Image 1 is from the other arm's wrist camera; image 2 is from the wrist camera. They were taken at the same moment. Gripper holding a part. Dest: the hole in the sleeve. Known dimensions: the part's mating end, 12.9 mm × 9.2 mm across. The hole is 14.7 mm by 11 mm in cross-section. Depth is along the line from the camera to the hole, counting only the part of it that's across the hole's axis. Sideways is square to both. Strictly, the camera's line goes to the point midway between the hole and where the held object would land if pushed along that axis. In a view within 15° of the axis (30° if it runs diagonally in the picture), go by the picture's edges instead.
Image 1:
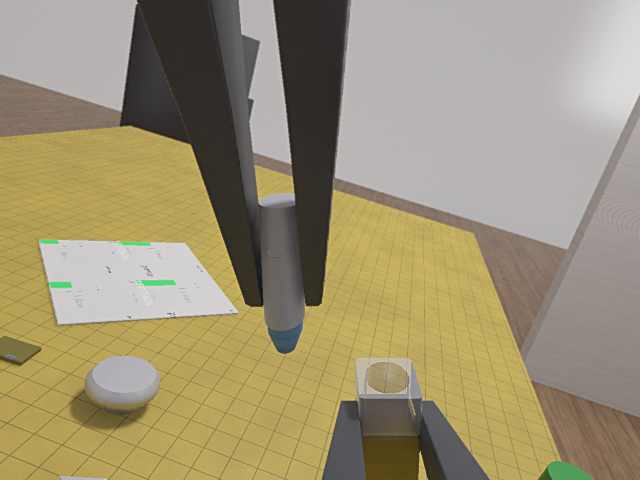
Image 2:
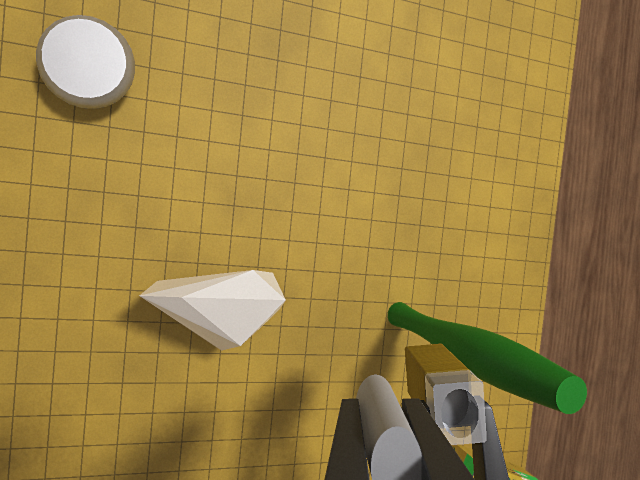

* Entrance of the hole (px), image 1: (386, 376)
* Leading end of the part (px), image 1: (286, 346)
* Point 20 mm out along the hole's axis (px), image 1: (388, 302)
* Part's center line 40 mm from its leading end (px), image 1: (281, 201)
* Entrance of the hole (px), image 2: (460, 413)
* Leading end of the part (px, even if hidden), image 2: (370, 392)
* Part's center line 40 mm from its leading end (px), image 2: (396, 466)
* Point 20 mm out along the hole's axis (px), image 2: (484, 445)
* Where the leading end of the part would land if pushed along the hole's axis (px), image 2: (369, 388)
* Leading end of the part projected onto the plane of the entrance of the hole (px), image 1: (286, 357)

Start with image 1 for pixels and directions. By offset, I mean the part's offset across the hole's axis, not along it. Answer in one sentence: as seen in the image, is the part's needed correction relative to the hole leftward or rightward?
Its needed correction is rightward.

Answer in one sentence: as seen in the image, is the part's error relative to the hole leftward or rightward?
Its error is leftward.

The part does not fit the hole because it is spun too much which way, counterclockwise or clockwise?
clockwise

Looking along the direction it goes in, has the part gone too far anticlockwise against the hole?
No

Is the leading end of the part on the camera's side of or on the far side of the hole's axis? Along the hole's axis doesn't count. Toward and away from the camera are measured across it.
Far side

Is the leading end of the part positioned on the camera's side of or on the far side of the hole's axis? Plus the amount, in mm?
Far side, 9.5 mm

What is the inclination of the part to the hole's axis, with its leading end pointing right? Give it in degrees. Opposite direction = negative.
-0.3
